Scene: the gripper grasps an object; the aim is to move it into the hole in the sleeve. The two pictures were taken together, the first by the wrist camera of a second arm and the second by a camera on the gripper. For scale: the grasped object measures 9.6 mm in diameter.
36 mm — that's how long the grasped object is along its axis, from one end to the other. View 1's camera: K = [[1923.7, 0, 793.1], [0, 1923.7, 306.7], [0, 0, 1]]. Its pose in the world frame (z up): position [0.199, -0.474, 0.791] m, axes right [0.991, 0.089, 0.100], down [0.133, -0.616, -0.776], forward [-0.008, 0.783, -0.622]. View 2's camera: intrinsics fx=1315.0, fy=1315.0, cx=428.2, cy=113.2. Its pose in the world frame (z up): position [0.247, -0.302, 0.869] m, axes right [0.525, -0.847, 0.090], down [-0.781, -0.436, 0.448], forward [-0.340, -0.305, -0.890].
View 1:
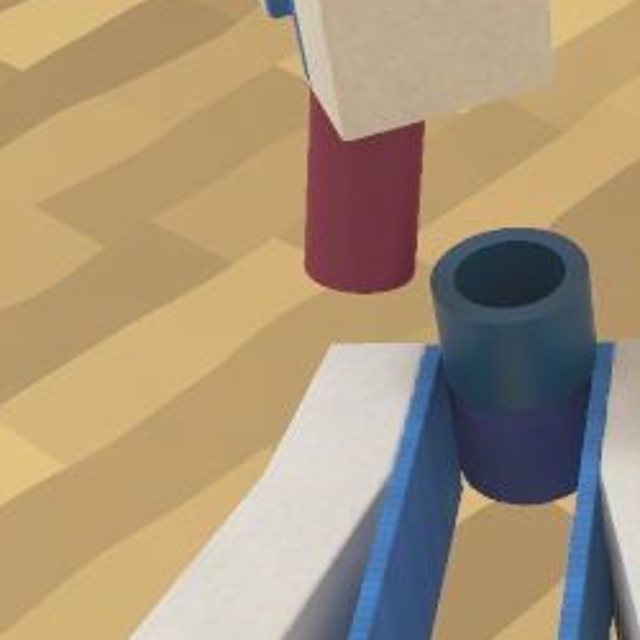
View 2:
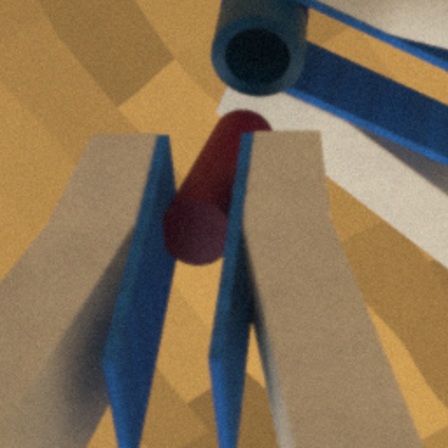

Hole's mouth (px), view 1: [509, 273]
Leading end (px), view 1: [360, 267]
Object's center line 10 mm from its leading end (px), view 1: [365, 164]
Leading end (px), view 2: [243, 138]
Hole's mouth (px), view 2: [257, 57]
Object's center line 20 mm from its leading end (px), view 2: [218, 187]
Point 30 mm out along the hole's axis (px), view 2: [240, 168]
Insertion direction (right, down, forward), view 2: [-0.03, -0.53, 0.84]
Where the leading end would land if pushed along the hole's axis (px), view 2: [245, 126]
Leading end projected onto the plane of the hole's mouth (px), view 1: [365, 297]

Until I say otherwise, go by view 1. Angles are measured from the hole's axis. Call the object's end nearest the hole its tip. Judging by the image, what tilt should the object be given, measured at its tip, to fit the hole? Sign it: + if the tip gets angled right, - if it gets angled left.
11.5°

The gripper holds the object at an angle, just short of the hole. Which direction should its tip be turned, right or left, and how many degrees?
Right, 11.5 degrees

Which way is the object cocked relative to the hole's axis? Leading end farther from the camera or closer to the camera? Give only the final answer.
Closer

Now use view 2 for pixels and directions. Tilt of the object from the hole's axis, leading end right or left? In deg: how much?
6.9° right

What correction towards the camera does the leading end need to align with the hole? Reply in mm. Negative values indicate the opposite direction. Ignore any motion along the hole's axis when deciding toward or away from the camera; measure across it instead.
12.9

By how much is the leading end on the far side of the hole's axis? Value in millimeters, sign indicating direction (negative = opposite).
12.9

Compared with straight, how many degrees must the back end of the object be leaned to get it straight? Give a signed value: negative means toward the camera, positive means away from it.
+11.8°
